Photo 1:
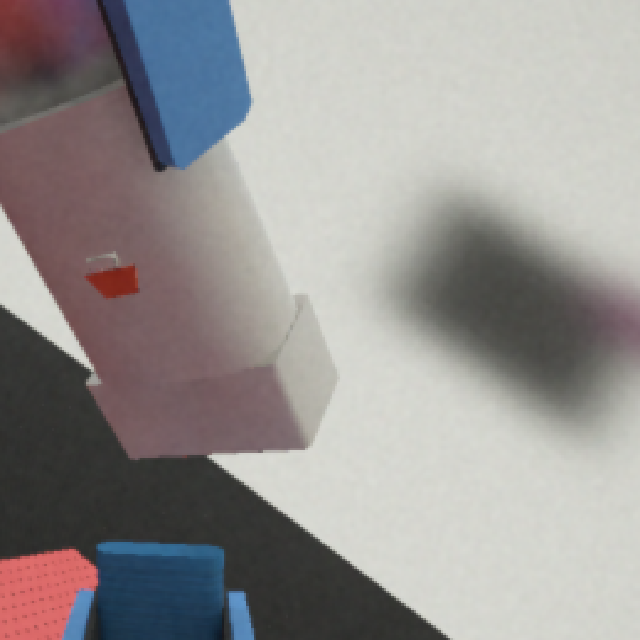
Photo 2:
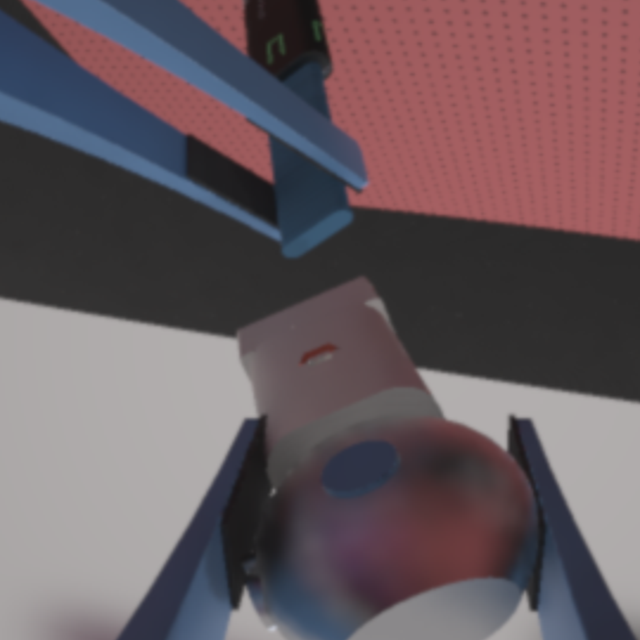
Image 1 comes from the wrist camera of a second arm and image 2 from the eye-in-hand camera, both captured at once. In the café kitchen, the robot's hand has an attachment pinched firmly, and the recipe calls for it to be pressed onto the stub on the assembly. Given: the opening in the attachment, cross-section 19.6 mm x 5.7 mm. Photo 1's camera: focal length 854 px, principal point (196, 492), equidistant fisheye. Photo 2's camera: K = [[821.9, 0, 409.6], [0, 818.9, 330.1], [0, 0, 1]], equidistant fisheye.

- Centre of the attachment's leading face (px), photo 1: (232, 418)
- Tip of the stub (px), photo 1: (160, 549)
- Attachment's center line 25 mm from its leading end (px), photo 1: (163, 276)
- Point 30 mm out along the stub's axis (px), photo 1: (161, 345)
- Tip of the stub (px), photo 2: (316, 234)
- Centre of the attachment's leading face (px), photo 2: (314, 335)
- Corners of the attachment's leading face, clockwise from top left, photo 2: (234, 331), (365, 274), (391, 339), (265, 394)
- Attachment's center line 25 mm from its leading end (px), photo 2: (332, 384)
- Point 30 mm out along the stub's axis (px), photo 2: (336, 346)
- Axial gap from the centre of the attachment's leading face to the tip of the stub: 1.86 cm
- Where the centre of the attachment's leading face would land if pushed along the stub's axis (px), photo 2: (304, 270)
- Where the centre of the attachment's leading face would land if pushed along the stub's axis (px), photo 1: (229, 536)

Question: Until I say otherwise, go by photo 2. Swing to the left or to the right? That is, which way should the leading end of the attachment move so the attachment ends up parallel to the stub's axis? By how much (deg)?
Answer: 5 deg right

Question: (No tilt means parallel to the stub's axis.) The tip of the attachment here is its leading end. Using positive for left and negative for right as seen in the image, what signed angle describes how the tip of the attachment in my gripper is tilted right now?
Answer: 5°

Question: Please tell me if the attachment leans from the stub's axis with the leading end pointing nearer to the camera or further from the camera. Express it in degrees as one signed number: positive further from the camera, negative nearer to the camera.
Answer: 32

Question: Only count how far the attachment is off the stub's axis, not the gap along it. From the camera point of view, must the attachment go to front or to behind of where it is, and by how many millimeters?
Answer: To front, 11.4 mm

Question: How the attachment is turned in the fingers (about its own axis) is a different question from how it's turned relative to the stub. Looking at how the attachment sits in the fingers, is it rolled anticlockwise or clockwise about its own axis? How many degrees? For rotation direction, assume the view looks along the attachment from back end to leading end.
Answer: 20 deg anticlockwise

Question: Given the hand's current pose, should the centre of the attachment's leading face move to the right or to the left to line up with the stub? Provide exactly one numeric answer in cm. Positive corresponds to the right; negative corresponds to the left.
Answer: 0.41

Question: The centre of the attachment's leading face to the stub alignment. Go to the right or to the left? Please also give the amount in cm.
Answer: 0.41 cm right

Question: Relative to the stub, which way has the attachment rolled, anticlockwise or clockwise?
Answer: Clockwise

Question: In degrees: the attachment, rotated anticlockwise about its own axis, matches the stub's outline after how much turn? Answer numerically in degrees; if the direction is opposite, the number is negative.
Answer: 23
